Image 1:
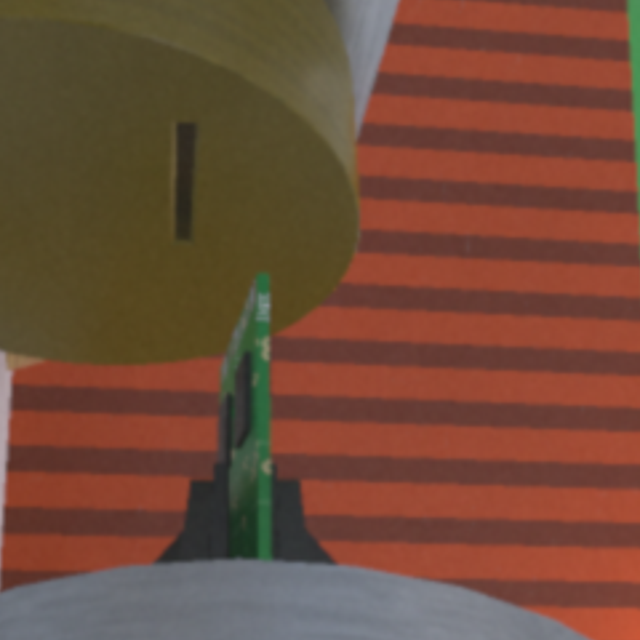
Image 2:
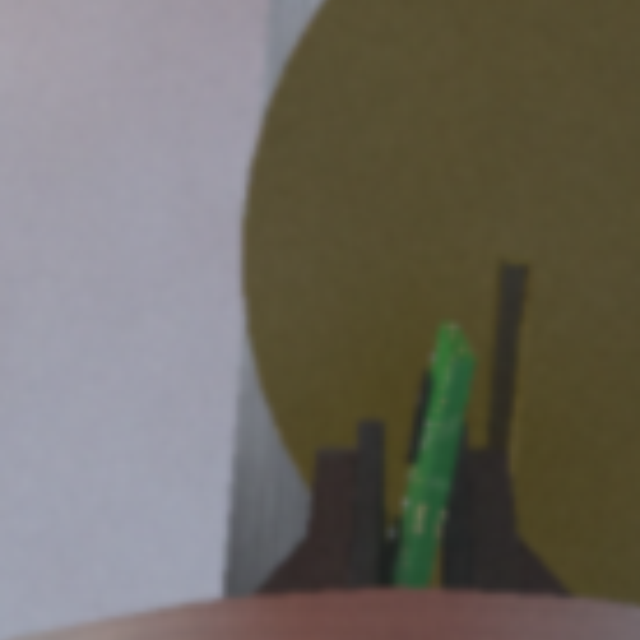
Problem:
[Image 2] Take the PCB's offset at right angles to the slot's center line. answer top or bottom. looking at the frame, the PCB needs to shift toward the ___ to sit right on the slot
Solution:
top
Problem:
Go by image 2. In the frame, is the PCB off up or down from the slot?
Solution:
down
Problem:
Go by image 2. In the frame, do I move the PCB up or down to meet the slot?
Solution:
up
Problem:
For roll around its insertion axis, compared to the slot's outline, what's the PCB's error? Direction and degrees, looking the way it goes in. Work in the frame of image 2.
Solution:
Clockwise 6°
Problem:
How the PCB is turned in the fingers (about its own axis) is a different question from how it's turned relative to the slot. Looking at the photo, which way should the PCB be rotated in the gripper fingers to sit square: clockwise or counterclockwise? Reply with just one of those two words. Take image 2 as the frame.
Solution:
counterclockwise
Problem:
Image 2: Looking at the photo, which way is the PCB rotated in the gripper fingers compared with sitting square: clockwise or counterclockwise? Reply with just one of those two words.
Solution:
clockwise
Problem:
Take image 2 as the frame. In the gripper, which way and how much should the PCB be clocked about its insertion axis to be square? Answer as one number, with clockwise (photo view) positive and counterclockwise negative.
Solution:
-12°
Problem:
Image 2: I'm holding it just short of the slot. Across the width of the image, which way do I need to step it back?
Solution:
To the right.
